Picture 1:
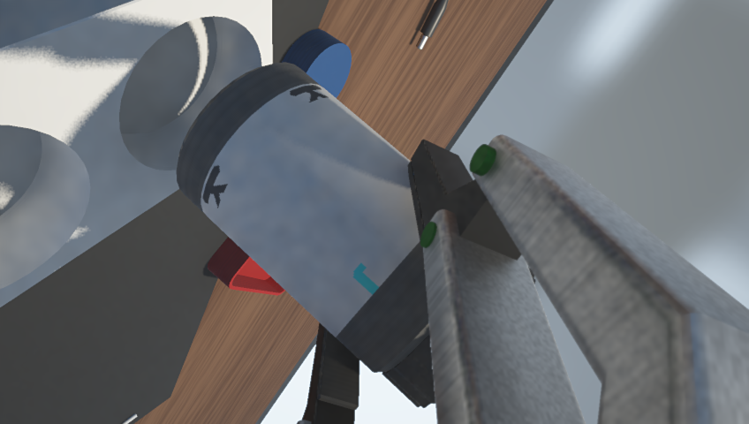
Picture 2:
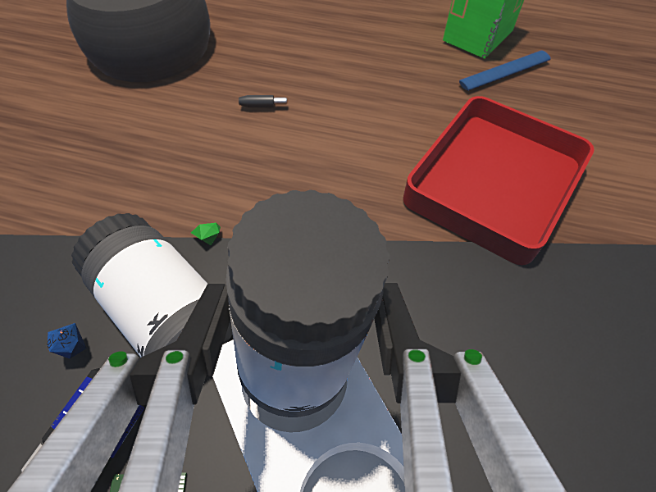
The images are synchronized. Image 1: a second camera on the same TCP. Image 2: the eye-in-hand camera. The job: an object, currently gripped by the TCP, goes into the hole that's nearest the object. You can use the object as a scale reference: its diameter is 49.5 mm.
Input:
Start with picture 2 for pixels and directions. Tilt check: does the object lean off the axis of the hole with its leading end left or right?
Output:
Left
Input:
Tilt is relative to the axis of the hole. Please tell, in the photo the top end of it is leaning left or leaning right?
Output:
right
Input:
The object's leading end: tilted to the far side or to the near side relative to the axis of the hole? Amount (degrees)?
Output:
1° to the near side
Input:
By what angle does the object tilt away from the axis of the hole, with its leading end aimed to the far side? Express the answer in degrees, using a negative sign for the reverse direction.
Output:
-1
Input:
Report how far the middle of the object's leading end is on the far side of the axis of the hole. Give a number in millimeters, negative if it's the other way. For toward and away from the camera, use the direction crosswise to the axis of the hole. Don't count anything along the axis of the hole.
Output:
1
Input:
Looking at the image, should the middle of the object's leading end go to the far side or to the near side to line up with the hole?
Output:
Near side
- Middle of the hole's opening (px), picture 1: (200, 100)
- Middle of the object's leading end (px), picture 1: (243, 131)
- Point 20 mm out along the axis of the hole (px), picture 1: (247, 136)
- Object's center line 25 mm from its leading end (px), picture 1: (304, 186)
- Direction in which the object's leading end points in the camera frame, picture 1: [-0.74, -0.66, 0.13]
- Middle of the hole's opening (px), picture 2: (294, 375)
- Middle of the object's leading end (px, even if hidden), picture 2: (293, 361)
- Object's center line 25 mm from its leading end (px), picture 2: (296, 338)
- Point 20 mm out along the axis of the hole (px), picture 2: (291, 362)
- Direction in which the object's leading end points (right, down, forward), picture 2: [-0.11, 0.57, 0.81]
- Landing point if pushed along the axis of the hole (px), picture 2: (295, 372)
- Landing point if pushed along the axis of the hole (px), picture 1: (203, 101)
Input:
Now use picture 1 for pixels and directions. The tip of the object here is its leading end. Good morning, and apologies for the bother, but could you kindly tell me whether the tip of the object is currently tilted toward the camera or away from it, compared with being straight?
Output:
Toward
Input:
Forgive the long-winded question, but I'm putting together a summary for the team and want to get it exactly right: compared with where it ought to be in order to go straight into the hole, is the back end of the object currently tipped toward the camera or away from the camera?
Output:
Away
